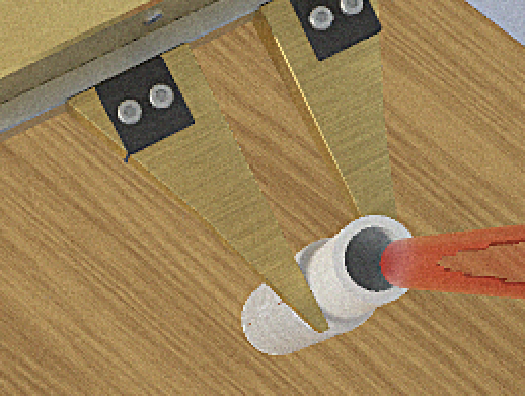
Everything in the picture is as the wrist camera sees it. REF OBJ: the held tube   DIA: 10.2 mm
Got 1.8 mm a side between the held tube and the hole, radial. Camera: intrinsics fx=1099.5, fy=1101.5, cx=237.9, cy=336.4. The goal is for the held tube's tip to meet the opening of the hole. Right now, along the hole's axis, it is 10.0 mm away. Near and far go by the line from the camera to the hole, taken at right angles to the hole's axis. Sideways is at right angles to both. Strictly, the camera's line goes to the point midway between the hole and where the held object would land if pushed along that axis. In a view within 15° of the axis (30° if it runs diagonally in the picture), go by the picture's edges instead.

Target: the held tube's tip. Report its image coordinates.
[405, 263]
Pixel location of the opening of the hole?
[376, 259]
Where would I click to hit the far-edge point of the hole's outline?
[403, 243]
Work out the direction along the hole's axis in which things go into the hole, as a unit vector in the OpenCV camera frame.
[-0.12, 0.08, 0.99]
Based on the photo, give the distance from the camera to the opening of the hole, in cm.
23.3 cm
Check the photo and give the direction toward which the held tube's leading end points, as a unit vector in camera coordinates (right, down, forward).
[-0.07, -0.06, 1.00]
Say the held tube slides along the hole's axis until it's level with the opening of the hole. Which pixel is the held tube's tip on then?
[392, 270]
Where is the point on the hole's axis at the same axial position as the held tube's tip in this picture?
[388, 251]
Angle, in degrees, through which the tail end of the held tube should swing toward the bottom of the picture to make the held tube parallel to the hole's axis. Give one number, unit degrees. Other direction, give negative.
-6
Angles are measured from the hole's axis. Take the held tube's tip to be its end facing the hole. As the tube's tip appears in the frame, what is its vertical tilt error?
Tip tilted up
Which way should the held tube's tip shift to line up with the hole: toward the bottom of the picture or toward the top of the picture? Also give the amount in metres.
0.0037 m up
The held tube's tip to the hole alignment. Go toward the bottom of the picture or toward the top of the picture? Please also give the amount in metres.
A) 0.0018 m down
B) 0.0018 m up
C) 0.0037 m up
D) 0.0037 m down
C
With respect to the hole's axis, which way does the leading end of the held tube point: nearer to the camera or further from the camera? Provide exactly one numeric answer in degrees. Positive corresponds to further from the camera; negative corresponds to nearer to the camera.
7
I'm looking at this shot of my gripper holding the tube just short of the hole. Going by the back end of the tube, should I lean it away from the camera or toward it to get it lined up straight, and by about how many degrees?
Away from the camera, 7°
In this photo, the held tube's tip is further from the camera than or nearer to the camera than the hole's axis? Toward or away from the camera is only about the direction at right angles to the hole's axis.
Further
